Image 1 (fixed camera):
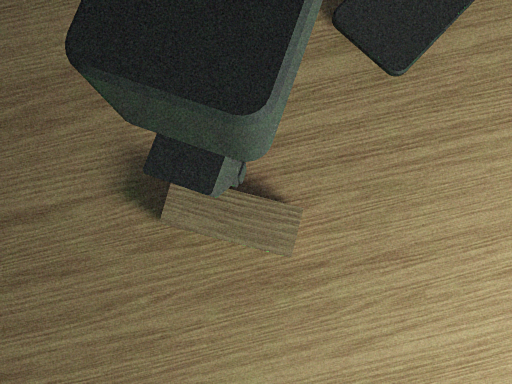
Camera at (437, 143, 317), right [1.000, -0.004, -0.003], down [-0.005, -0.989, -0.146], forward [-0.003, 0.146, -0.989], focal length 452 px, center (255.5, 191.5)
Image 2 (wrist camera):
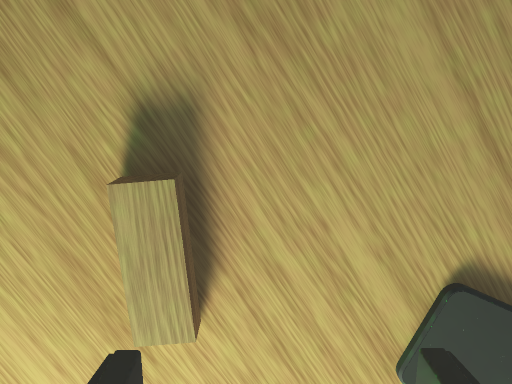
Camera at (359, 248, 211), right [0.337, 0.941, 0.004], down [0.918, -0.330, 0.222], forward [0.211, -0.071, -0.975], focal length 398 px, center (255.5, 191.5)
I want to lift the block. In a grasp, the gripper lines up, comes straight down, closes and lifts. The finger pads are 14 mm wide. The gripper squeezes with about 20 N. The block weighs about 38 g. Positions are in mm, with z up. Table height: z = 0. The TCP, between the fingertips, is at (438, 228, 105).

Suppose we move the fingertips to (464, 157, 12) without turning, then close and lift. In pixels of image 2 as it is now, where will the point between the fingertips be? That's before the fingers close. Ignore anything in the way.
(164, 336)

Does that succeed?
Yes.
